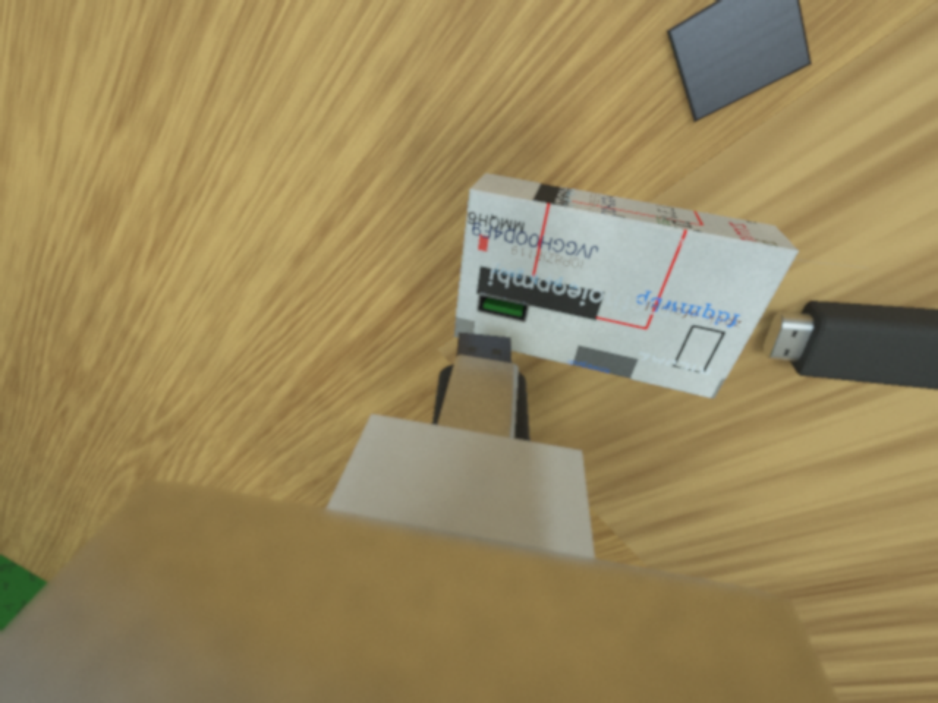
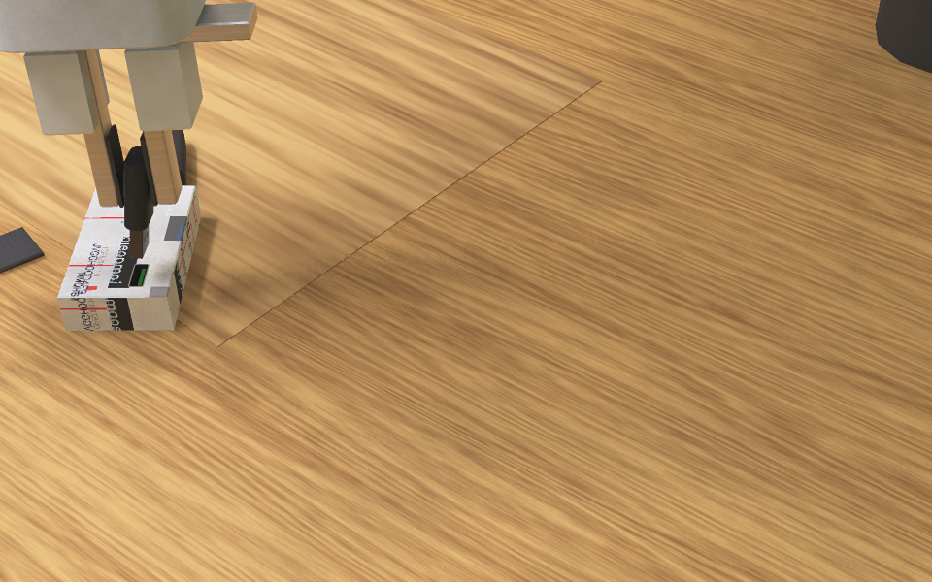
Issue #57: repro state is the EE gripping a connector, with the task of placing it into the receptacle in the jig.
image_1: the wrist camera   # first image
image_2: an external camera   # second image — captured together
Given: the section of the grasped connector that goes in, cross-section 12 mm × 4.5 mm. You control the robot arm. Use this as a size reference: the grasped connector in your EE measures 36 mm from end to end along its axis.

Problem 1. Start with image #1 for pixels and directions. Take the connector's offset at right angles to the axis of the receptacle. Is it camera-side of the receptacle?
No.
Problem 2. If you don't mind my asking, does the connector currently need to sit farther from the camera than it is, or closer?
closer
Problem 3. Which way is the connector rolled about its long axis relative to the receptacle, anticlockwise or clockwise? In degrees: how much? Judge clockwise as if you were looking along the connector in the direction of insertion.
0°
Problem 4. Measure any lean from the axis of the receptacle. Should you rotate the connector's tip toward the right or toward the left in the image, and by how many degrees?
Toward the right, 13°
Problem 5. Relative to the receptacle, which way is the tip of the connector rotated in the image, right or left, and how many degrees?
Left, 13 degrees
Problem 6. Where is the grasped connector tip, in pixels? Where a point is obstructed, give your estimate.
(483, 341)
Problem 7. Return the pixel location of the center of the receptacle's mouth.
(502, 308)
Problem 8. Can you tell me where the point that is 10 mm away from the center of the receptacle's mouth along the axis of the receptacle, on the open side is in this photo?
(494, 328)
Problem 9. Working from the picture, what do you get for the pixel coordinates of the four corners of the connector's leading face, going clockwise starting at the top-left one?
(458, 331), (511, 336), (508, 351), (457, 346)
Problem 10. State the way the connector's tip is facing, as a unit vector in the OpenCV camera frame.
[0.05, -0.67, 0.74]
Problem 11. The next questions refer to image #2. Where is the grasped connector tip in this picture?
(139, 250)
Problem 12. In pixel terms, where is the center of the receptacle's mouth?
(138, 275)
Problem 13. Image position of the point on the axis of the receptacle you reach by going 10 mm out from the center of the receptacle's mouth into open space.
(134, 253)
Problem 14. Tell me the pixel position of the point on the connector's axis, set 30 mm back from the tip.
(138, 173)
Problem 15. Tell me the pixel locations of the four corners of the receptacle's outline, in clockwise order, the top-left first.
(135, 264), (148, 264), (142, 286), (129, 286)
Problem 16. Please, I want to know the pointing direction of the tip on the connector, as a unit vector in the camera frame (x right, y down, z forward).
[-0.12, 0.87, 0.47]
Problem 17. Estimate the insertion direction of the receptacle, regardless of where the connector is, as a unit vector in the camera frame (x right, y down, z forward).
[0.00, 0.76, 0.65]
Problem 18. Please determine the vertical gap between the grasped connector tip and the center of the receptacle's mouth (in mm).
12.6 mm
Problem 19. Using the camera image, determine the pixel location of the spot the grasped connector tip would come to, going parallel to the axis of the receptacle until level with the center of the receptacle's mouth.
(145, 278)
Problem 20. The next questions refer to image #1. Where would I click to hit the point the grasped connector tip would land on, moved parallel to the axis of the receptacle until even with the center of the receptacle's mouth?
(494, 315)
